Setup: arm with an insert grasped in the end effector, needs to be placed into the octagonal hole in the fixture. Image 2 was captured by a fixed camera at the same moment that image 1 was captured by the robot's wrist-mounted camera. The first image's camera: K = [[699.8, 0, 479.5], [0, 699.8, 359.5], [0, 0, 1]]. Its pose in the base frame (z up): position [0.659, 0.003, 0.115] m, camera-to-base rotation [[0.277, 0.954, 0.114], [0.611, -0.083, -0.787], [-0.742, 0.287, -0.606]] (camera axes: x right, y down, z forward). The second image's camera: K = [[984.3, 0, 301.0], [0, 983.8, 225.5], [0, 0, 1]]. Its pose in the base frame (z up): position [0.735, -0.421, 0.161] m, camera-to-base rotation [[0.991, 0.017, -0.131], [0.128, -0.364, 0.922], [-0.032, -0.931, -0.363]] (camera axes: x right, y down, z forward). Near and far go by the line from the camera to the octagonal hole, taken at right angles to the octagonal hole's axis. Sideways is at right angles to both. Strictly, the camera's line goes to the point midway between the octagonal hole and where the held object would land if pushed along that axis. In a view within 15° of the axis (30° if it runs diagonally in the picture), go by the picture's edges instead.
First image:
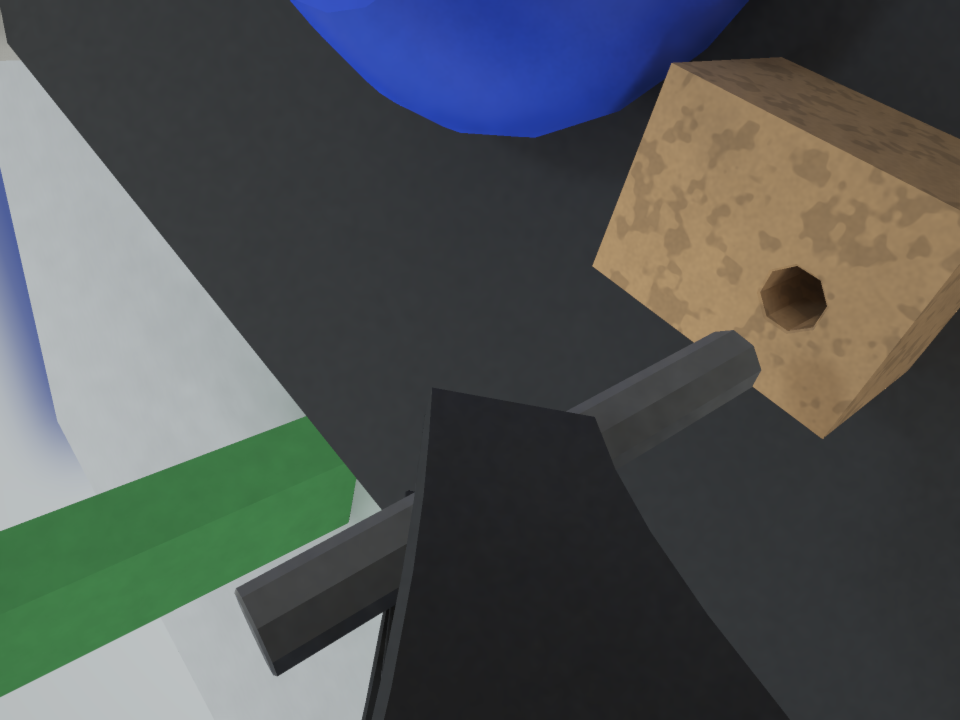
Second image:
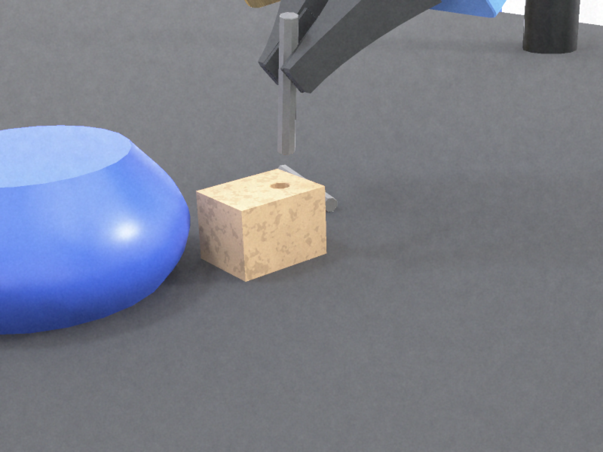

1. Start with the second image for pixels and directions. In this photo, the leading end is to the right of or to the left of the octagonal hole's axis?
right

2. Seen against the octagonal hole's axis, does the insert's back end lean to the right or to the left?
right

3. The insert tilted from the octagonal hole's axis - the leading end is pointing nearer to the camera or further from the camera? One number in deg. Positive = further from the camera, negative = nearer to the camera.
11

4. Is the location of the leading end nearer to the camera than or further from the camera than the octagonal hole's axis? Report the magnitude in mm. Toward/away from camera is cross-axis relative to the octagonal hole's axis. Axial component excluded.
nearer, 0.8 mm

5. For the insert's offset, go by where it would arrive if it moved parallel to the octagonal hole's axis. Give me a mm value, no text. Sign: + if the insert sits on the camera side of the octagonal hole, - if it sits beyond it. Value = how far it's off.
0.8
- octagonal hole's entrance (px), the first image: [791, 299]
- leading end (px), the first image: [734, 358]
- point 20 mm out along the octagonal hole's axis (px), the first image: [704, 342]
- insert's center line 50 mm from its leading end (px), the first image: [339, 584]
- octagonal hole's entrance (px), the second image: [279, 185]
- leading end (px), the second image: [286, 151]
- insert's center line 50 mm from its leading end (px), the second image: [288, 34]
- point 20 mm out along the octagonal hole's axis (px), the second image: [277, 138]
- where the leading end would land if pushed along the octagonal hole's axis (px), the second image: [287, 185]
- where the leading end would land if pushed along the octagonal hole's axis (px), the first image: [795, 324]
